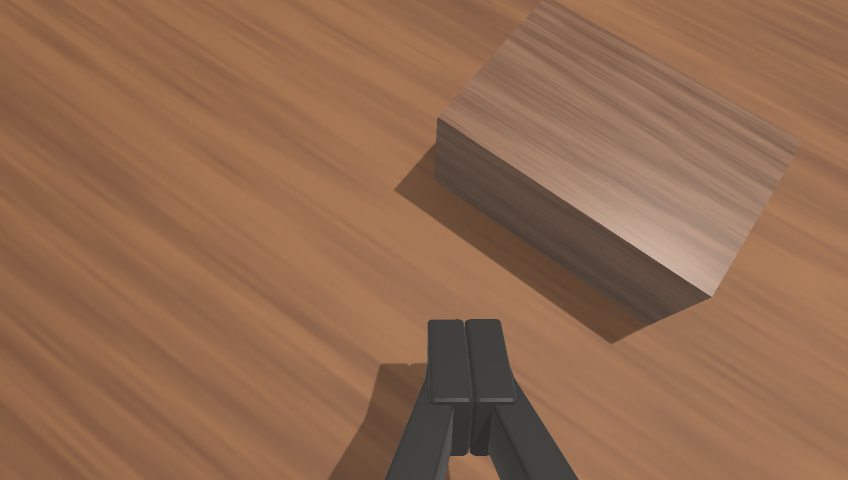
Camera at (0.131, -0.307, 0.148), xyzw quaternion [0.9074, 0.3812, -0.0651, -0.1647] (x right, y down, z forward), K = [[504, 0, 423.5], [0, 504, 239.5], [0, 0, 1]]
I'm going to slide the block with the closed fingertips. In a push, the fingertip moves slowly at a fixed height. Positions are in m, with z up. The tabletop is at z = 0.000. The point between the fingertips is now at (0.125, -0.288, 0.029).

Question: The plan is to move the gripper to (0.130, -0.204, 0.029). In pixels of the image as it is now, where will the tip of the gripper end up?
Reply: (689, 142)

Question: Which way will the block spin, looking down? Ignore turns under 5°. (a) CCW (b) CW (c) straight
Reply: a

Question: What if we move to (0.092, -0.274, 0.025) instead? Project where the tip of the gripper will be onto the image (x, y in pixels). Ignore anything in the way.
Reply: (406, 223)

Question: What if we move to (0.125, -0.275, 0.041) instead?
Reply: (506, 297)
